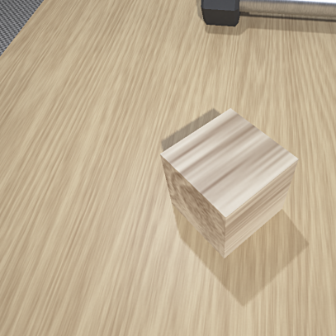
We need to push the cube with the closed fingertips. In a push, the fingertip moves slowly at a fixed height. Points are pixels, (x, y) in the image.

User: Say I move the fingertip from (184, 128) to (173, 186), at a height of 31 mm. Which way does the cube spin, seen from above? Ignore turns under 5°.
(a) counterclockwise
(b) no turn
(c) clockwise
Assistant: a
